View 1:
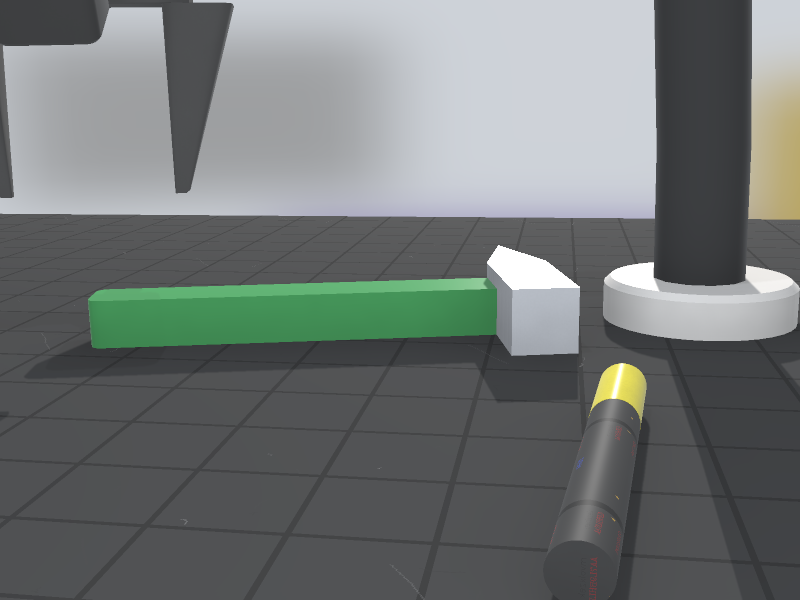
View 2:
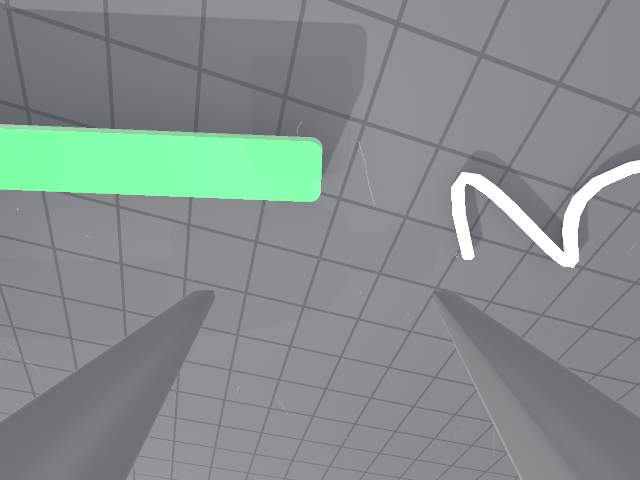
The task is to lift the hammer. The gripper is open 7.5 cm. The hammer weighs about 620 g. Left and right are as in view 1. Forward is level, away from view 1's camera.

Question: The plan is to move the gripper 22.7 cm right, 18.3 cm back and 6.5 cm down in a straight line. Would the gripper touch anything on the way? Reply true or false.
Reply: true
